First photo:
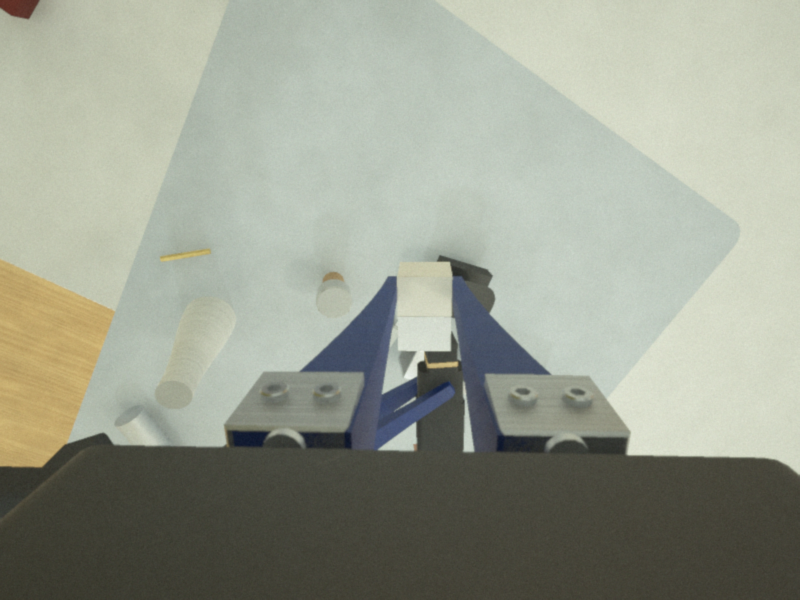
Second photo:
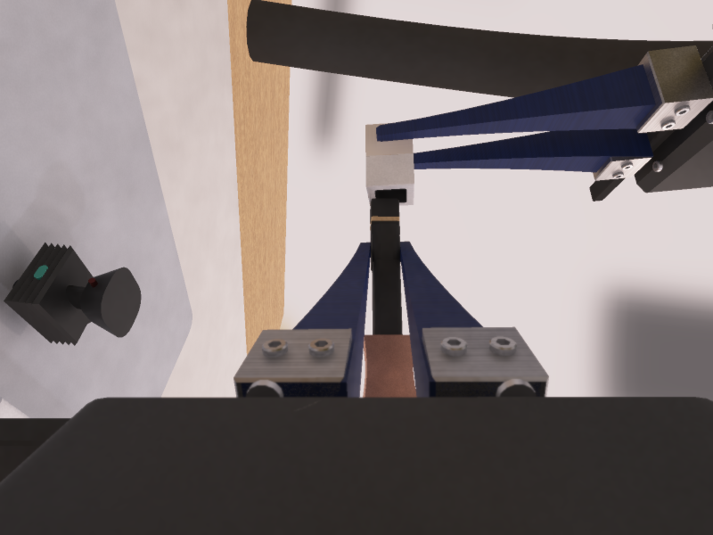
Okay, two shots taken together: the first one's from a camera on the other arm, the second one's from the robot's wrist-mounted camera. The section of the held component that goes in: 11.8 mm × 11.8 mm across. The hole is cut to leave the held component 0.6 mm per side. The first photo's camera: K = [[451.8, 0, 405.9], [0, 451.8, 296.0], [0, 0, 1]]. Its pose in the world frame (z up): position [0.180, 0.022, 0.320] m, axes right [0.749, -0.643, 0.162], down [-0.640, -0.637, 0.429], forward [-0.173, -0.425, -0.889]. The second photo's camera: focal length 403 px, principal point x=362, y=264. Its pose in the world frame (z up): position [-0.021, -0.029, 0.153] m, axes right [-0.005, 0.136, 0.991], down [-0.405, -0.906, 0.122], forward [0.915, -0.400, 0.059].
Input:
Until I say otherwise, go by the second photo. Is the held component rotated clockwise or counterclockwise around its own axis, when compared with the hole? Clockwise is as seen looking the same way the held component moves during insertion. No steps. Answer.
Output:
Clockwise

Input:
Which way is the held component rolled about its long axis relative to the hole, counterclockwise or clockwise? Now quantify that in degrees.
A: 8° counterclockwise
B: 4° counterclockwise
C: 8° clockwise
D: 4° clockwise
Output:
C

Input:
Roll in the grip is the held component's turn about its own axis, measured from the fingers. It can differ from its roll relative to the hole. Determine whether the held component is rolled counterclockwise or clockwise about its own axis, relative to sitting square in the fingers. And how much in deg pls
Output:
Clockwise, 5°

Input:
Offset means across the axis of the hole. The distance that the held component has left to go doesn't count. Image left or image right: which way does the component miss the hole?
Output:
Image left

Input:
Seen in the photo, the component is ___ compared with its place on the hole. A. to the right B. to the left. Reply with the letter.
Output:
B

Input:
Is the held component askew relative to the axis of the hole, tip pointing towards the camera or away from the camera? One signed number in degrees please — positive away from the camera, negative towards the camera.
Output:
-1

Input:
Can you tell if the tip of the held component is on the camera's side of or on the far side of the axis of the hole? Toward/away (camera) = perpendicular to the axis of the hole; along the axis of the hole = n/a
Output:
Far side

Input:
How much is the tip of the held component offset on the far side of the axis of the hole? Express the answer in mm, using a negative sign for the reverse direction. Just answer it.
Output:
+7
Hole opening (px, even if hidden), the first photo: x=424, y=340
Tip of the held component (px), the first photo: x=440, y=337
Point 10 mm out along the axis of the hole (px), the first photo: x=424, y=362
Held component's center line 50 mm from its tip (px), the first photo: x=439, y=441
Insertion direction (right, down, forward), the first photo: [-0.01, -0.94, -0.34]
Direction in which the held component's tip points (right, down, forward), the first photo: [-0.02, -0.94, -0.34]
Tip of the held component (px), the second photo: x=384, y=204
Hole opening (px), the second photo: x=391, y=196
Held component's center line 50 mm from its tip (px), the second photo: x=386, y=319
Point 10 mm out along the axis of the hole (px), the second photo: x=391, y=218
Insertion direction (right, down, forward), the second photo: [0.00, -0.96, 0.29]
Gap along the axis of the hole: 0 mm
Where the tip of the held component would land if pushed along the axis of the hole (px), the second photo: x=384, y=203
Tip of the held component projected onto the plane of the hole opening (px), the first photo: x=440, y=336

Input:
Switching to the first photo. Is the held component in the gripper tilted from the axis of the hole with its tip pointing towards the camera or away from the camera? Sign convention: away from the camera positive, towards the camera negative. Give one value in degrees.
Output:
0

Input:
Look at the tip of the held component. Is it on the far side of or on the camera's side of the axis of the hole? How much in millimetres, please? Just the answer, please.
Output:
Far side, 3 mm

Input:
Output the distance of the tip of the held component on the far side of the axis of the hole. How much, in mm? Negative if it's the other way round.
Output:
+3
